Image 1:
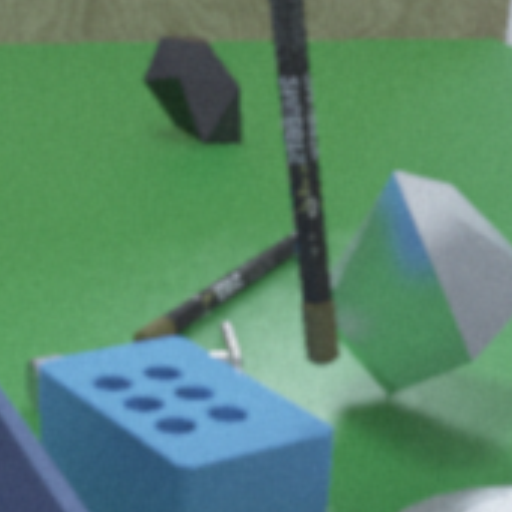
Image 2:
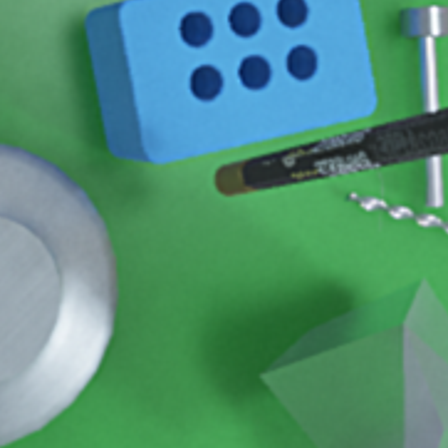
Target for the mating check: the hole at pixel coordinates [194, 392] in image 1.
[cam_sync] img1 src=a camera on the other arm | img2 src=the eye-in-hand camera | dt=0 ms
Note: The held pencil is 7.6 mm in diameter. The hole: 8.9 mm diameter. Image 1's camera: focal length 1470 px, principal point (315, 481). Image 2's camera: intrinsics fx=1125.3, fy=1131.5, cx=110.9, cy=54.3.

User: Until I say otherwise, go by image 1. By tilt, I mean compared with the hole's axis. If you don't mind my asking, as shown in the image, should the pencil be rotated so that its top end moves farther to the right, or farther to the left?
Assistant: Its top end should move 10° farther to the right.

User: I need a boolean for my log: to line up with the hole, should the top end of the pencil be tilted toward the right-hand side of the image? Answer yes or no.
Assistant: yes

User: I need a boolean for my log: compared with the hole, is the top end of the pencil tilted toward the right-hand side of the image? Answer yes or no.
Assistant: no

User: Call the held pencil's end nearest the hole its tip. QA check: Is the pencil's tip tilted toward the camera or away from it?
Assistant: The tip is tilted 2° away from the camera.

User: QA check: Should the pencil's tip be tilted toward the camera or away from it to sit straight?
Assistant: The tip should be tilted 2° toward the camera.

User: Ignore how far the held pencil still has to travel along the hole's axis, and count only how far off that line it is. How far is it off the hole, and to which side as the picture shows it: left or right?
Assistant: 28 mm to the right
